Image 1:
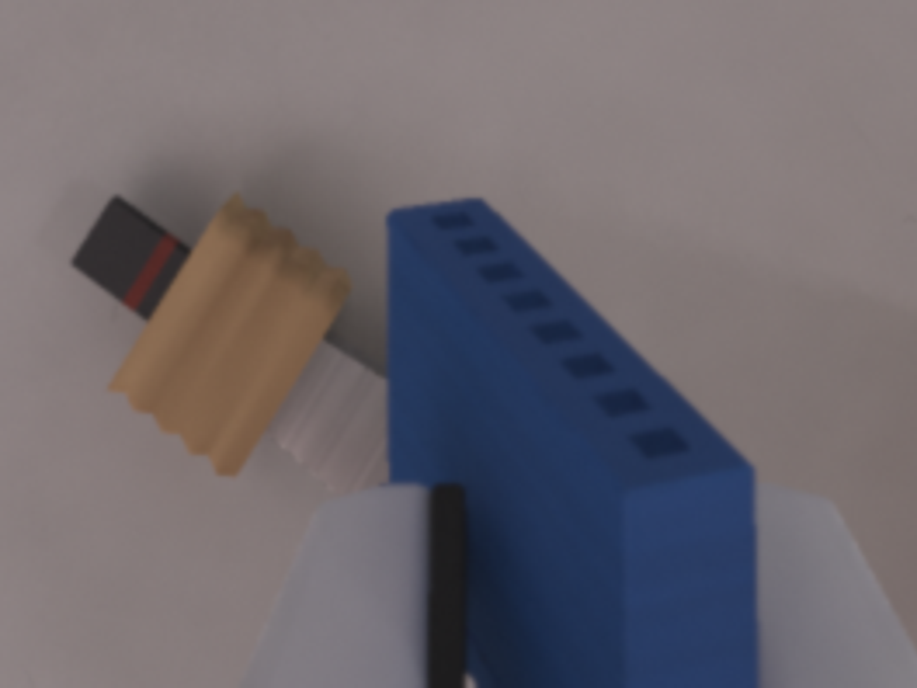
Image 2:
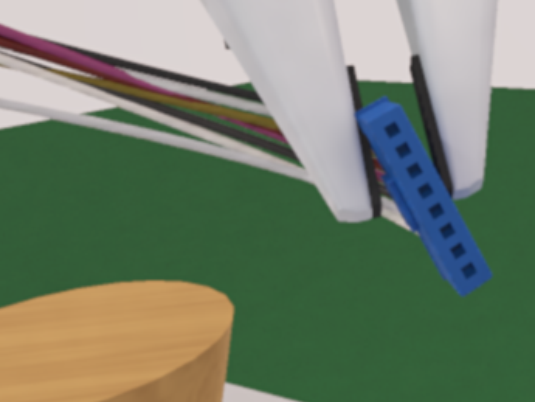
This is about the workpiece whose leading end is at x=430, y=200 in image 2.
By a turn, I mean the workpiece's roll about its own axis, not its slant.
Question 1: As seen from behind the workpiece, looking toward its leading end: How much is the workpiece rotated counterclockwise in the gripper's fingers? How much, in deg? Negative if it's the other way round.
-20

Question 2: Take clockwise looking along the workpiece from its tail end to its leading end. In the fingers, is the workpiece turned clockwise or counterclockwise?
Clockwise
